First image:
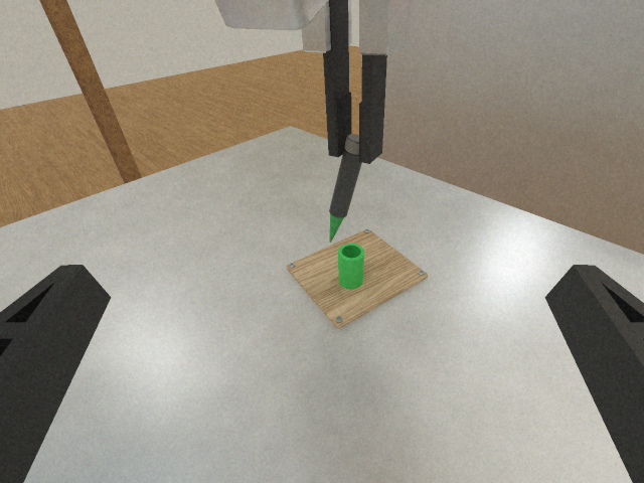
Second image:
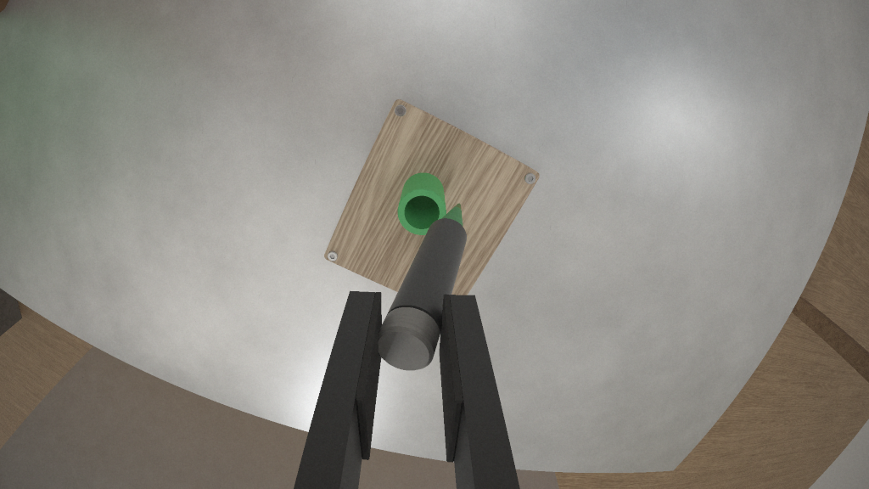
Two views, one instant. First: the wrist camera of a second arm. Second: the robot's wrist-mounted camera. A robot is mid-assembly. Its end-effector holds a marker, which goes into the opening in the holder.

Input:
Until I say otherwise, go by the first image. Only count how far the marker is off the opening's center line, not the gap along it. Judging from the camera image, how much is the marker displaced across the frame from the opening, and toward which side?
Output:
19.2 mm toward the left
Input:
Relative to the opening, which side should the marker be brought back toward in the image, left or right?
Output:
Right
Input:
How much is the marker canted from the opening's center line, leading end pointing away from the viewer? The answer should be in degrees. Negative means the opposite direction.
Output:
1
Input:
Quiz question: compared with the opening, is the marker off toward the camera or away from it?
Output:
Away from it
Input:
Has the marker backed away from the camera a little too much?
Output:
Yes
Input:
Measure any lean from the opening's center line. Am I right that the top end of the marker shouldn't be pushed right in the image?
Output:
Yes
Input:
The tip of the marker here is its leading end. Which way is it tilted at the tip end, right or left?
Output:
left
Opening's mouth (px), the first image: (351, 251)
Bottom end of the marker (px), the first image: (330, 241)
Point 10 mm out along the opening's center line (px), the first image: (351, 243)
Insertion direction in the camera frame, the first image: [0.03, 0.78, 0.62]
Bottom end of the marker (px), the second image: (459, 204)
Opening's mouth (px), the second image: (421, 212)
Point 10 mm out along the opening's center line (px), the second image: (421, 219)
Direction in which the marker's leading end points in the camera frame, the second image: [0.21, -0.45, 0.87]
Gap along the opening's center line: 10.0 mm
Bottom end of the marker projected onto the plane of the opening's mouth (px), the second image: (457, 198)
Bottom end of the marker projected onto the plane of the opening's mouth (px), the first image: (330, 250)
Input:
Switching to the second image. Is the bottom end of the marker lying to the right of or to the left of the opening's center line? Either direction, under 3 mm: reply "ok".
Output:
Right
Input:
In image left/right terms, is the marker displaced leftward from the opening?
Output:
No
